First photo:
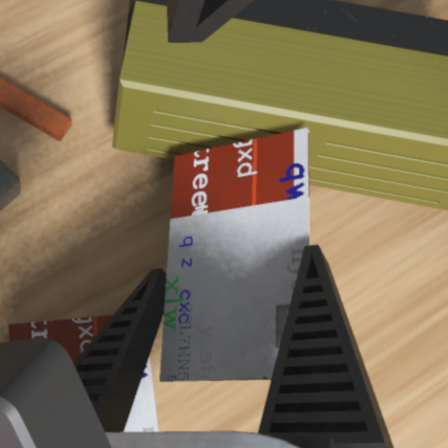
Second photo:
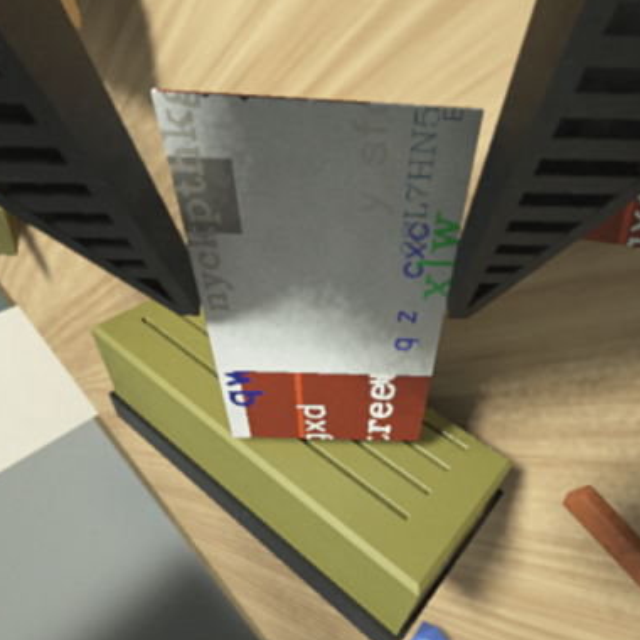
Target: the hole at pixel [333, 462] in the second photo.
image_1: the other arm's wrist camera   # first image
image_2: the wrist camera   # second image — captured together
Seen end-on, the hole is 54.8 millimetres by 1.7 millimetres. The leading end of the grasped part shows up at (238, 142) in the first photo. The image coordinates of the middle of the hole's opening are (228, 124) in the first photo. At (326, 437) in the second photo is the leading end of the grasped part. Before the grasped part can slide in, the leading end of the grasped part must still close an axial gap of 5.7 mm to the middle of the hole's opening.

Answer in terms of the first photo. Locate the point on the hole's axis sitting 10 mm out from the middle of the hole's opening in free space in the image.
(225, 148)

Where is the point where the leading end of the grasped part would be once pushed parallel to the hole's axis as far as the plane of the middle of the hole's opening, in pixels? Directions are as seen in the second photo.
(325, 449)

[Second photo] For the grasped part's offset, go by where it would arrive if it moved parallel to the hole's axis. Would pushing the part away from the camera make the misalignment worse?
Yes

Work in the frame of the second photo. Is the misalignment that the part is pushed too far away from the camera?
Yes

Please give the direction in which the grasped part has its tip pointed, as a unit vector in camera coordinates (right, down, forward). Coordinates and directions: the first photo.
[0.10, -0.92, 0.39]

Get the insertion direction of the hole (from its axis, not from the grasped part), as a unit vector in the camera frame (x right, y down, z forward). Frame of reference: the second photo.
[-0.13, 0.65, 0.75]

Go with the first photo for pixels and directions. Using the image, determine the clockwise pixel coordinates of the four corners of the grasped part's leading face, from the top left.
(177, 155), (304, 128), (305, 129), (179, 156)

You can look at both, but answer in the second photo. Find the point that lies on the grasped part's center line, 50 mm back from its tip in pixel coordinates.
(324, 290)

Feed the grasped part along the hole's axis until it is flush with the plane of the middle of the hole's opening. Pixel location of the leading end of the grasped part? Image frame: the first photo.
(240, 129)

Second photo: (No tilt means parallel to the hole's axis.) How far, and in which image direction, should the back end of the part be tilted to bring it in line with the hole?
4° to the right

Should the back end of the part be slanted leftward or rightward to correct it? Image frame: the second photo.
It should be slanted rightward.

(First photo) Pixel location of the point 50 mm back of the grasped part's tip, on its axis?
(233, 273)

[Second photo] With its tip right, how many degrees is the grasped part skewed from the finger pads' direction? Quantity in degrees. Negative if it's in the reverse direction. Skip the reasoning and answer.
-2

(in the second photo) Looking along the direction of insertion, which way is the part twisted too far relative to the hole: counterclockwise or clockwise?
counterclockwise

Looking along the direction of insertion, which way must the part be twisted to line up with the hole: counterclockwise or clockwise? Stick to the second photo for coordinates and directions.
clockwise

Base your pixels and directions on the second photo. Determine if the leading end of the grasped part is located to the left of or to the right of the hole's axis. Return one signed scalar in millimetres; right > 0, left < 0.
-3

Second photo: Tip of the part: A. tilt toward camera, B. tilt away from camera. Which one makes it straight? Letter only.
B

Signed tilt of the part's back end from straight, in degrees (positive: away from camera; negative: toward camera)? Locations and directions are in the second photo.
+3°

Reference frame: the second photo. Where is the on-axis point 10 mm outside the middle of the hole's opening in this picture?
(335, 442)
